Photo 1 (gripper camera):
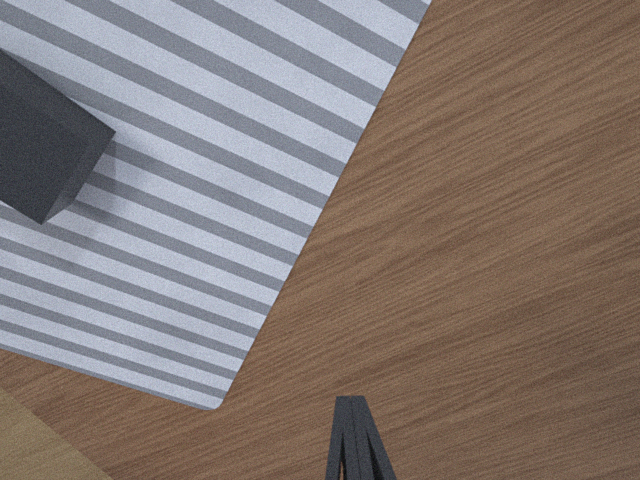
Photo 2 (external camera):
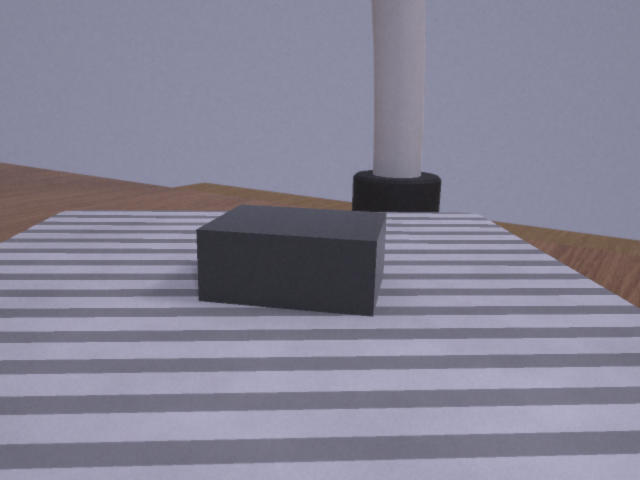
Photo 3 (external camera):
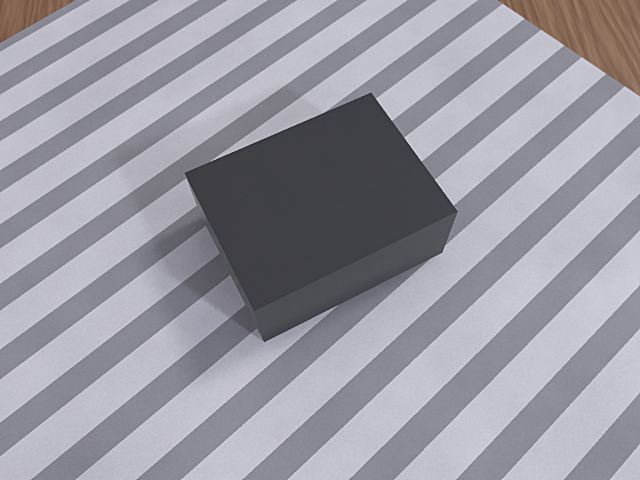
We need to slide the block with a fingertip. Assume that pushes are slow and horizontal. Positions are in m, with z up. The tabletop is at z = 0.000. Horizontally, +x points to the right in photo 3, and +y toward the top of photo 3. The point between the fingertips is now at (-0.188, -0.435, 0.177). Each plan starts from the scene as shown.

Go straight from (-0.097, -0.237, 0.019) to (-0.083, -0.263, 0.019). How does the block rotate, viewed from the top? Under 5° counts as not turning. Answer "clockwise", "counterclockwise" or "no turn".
no turn

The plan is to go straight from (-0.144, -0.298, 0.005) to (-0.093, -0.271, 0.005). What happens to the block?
It slides, and turns clockwise by about 25° (seen from above).

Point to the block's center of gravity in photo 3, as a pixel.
(318, 214)

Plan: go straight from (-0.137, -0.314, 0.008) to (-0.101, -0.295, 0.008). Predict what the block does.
It slides along with almost no turn.

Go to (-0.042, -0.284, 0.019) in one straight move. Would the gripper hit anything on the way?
Yes

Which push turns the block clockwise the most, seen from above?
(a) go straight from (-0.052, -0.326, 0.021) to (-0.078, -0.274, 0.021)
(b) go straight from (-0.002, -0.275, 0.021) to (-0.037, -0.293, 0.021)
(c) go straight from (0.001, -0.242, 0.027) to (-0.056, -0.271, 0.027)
(b)

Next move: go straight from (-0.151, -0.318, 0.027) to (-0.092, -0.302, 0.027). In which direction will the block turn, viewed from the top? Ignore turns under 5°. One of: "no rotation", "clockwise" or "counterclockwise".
counterclockwise

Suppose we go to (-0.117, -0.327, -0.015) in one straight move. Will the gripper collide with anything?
Yes
